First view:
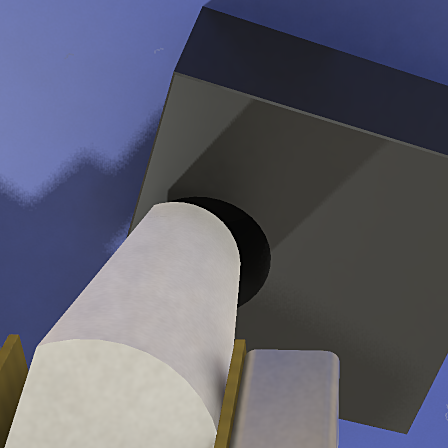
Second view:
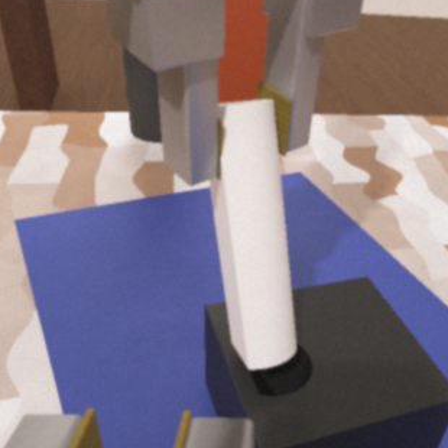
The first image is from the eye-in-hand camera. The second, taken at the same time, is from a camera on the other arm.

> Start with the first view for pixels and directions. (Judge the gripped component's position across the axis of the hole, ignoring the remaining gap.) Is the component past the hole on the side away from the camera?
No

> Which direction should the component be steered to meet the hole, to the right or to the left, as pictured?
It should be steered to the right.

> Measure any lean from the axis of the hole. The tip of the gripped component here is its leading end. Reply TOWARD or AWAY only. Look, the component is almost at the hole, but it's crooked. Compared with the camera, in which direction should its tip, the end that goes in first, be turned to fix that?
TOWARD

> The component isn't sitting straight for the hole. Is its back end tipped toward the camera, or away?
Toward
